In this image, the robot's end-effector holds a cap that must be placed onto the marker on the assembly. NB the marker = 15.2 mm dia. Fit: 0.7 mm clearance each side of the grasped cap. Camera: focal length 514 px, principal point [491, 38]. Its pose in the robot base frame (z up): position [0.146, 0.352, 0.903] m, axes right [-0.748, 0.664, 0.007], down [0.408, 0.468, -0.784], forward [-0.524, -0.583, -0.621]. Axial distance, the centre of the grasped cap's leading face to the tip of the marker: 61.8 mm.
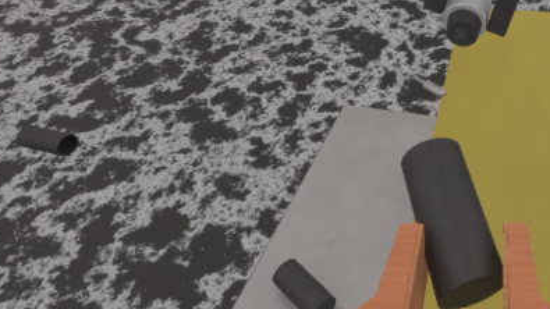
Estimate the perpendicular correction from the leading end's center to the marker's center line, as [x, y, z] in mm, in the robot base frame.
[-0.3, 0.0, -5.0]
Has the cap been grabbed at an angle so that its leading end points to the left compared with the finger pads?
yes
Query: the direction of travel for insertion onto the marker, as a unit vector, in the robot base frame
[-0.73, -0.68, 0.04]
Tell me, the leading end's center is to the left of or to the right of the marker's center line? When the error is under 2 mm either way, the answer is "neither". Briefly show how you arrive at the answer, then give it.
Leading end at [430, 156], marker at [460, 42]
Gap along the axis ≈ 61.8 mm
Pushed straight on, it lands at [459, 33]
Its miss has a component of 3.0 px to the left
Scale that way ≈ 2.41 px/mm
Offset = 3.0 / 2.41 = 1.2 mm
Answer: neither
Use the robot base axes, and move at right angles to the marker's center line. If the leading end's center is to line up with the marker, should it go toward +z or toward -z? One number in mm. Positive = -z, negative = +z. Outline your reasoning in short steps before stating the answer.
Move to the right ≈ 1.2 mm, along [-0.67, 0.71, -0.20]
Move away from the viewer ≈ 4.8 mm, along [0.11, -0.17, -0.98]
z: 1.2 × -0.2 + 4.8 × -0.98 = -4.9 mm
Answer: 4.9
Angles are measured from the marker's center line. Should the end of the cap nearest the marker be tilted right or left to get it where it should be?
right
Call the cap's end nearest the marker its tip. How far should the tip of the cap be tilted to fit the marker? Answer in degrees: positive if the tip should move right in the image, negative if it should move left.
+26°
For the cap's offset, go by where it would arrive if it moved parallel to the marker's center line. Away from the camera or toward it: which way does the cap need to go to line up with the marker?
away
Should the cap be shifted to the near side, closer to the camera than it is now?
No
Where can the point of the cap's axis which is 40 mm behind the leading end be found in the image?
[469, 278]
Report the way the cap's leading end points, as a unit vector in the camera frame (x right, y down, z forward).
[-0.33, -0.68, 0.65]
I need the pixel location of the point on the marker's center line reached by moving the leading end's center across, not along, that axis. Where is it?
[432, 165]
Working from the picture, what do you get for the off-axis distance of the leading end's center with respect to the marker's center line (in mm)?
5.0 mm
